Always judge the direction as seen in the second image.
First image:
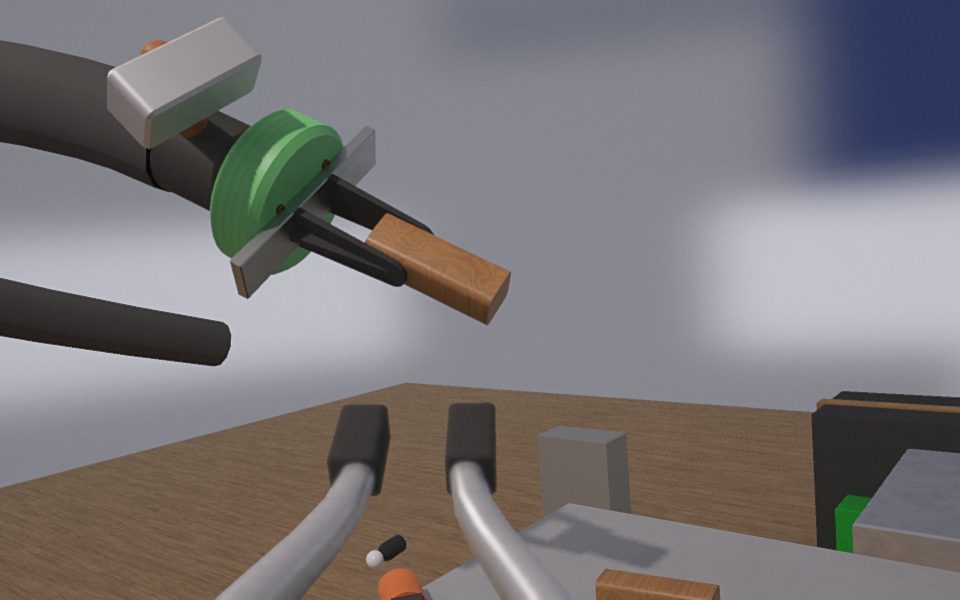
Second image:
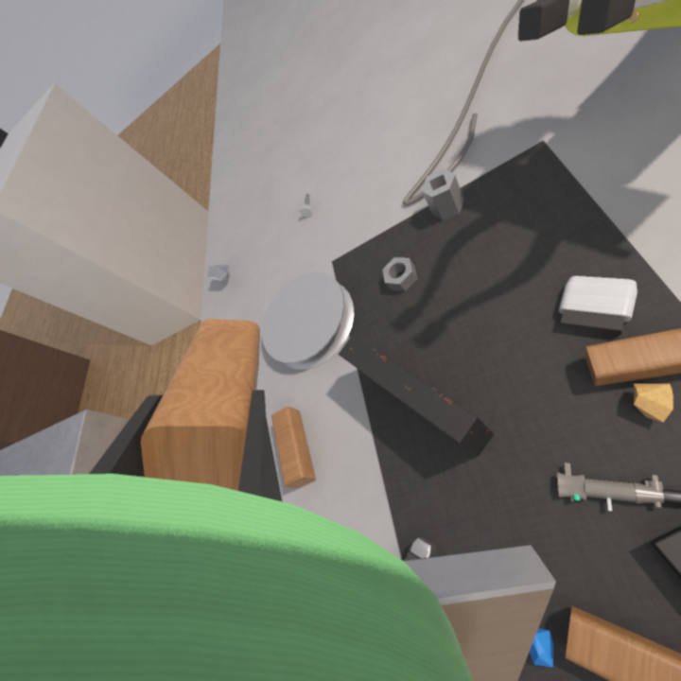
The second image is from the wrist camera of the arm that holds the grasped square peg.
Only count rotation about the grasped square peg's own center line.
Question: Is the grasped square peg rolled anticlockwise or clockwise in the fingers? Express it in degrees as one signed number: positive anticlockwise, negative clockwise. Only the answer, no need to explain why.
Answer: -5
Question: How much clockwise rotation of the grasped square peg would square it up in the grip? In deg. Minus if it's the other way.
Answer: -5
